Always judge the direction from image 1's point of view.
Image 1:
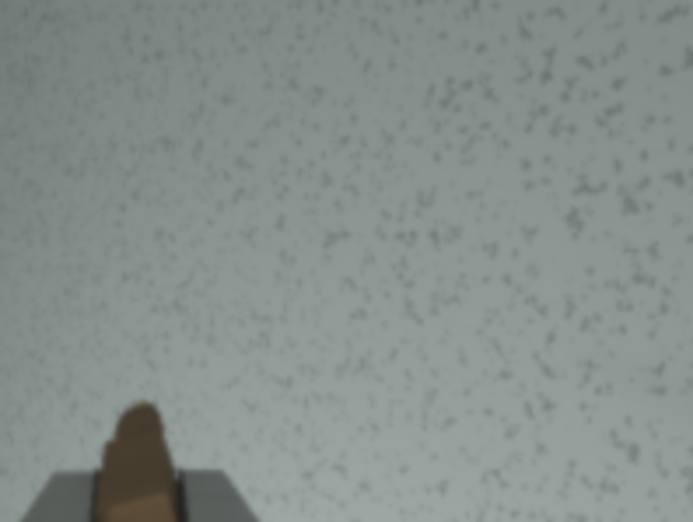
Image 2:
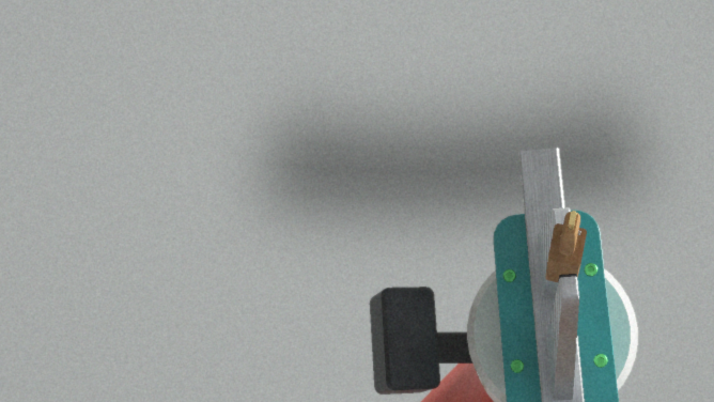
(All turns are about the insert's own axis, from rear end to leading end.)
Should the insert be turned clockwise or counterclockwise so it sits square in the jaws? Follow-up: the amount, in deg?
clockwise, 16.2 degrees
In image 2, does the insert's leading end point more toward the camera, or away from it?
toward
